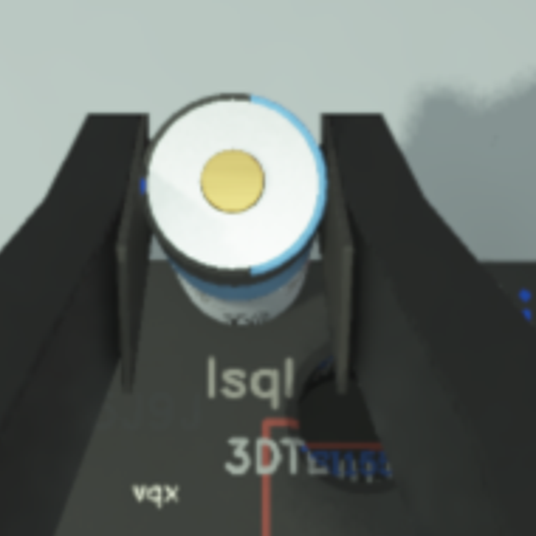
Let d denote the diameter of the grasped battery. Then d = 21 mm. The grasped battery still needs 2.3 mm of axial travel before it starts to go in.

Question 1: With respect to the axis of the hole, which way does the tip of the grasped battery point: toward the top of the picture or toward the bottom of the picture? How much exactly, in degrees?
up, 7 degrees

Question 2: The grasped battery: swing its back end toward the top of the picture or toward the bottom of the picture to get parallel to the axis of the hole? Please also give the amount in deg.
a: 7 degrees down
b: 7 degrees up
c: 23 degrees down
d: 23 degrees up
b

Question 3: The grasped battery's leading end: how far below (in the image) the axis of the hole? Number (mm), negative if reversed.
-24.4

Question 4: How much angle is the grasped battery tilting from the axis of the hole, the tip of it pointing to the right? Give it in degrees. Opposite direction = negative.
+1

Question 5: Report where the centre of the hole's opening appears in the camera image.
(364, 412)

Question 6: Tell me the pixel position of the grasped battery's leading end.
(243, 261)

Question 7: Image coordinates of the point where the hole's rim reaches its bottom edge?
(366, 481)

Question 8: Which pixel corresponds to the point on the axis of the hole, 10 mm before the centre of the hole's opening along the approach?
(370, 403)

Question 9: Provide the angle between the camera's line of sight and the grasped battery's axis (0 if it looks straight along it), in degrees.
7 degrees

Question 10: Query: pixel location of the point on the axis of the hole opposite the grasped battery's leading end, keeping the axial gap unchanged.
(365, 410)
